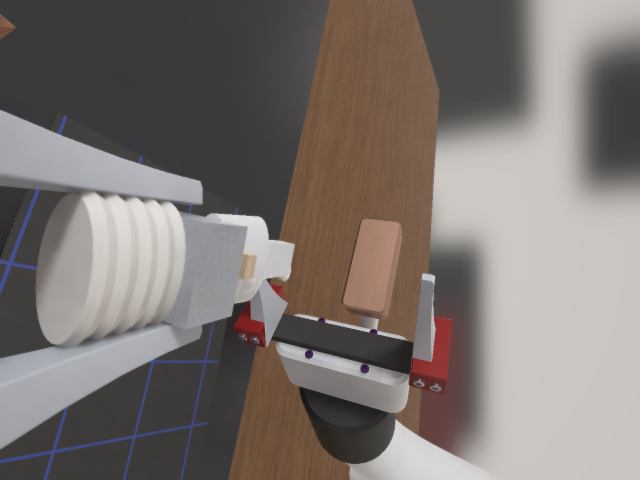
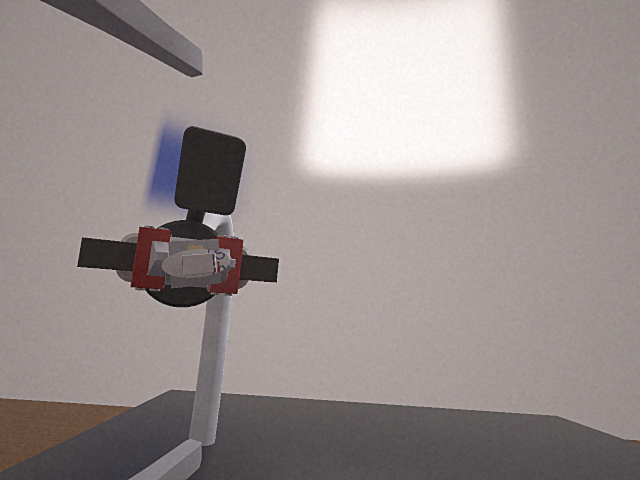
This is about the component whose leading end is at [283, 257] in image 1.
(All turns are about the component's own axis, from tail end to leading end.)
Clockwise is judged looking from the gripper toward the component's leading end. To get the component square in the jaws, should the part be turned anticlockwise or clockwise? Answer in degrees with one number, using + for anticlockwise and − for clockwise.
11

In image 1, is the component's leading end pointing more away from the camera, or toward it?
Away

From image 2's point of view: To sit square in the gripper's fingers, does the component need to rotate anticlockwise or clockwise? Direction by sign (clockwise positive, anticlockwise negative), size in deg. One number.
11
